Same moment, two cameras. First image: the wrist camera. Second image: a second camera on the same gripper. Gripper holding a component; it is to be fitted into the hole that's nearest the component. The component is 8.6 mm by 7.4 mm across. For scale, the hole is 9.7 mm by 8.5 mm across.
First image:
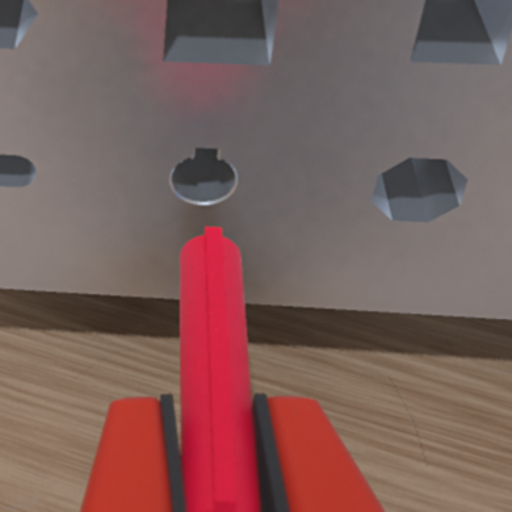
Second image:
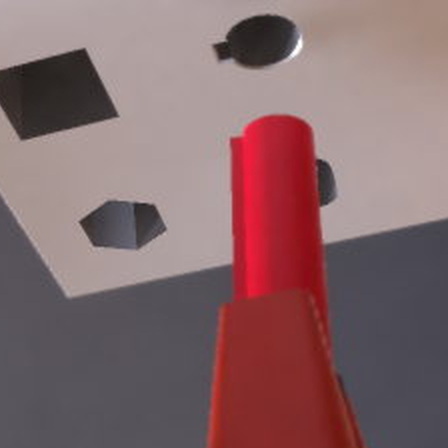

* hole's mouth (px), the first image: (203, 180)
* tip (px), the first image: (210, 258)
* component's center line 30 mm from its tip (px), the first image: (217, 454)
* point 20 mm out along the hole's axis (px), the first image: (208, 293)
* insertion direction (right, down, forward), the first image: [0.12, -0.64, 0.76]
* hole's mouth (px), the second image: (262, 42)
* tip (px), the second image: (277, 136)
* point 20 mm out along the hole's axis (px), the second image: (288, 179)
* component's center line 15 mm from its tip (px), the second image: (284, 257)
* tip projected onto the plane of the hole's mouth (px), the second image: (260, 40)
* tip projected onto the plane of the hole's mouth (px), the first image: (206, 179)

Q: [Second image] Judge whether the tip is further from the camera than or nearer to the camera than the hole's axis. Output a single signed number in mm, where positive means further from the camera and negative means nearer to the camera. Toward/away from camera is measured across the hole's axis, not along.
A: -0.4

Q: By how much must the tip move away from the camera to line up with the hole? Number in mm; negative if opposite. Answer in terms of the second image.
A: 0.4

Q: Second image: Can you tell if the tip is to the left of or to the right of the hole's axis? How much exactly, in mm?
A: left, 0.2 mm

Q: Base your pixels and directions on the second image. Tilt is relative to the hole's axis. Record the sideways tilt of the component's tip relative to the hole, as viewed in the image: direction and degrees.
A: Right, 6°

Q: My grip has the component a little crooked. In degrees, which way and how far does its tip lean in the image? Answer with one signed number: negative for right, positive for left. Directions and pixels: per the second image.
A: -6°

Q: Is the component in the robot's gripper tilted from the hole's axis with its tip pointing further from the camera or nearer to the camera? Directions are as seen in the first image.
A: further

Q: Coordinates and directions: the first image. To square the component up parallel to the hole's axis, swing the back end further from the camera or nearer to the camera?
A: further
